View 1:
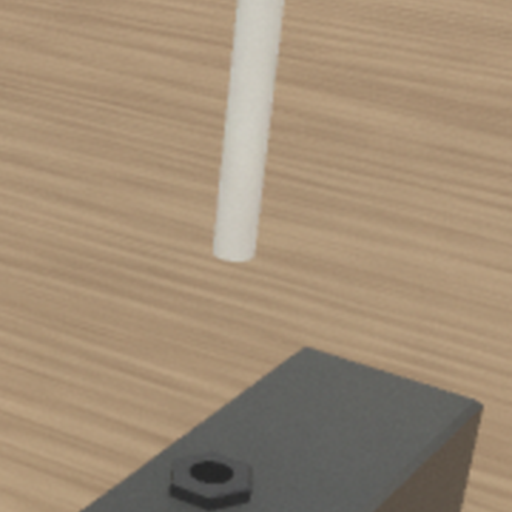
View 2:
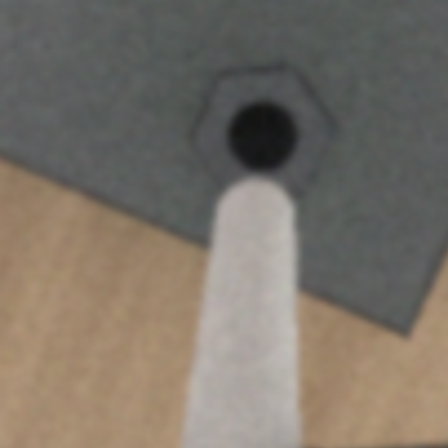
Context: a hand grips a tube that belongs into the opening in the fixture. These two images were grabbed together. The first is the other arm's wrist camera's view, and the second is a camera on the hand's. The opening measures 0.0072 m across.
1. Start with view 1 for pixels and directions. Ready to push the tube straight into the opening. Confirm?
Yes. It's lined up and straight, so push it straight in.
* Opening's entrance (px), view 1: (211, 472)
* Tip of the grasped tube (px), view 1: (233, 253)
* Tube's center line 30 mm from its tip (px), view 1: (256, 41)
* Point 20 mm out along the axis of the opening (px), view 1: (223, 359)
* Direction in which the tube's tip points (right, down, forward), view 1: [-0.04, 0.83, 0.56]
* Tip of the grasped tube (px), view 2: (255, 218)
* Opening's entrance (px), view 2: (262, 136)
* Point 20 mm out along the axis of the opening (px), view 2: (261, 176)
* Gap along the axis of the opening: 37 mm
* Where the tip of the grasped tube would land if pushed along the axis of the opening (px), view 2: (258, 136)
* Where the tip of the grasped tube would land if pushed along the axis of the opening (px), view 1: (211, 471)
